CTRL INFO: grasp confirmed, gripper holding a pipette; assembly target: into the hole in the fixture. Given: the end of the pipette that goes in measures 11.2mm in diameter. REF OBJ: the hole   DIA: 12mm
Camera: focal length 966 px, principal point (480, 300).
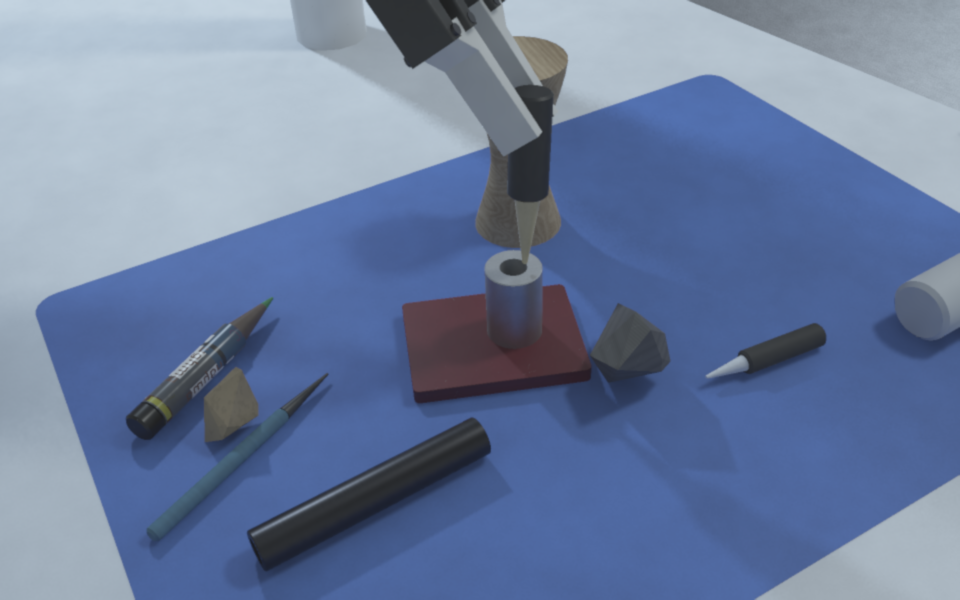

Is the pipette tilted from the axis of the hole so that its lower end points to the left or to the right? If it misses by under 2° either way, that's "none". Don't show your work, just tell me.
left

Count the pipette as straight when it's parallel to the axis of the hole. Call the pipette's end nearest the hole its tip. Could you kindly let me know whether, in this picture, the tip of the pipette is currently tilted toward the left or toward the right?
The tip is tilted toward the left.

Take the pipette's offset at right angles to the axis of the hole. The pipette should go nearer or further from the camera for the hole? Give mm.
Further, 2 mm.

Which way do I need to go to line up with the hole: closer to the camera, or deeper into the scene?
Deeper into the scene.

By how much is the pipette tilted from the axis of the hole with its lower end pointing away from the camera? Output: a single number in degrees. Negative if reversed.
-8

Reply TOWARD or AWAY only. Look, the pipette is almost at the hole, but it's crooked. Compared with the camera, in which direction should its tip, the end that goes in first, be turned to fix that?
AWAY

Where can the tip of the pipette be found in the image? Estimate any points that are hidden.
(524, 262)

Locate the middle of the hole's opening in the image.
(513, 267)

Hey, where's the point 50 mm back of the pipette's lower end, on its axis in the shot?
(529, 153)

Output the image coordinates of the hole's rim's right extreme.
(527, 267)

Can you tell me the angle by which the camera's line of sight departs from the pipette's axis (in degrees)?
60°

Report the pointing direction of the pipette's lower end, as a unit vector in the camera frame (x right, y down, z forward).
[-0.01, 0.85, 0.53]

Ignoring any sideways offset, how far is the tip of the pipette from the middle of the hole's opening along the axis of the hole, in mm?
4 mm

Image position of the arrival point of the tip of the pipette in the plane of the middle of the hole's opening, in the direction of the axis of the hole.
(525, 270)

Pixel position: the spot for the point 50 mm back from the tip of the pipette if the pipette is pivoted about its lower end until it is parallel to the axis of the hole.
(523, 161)
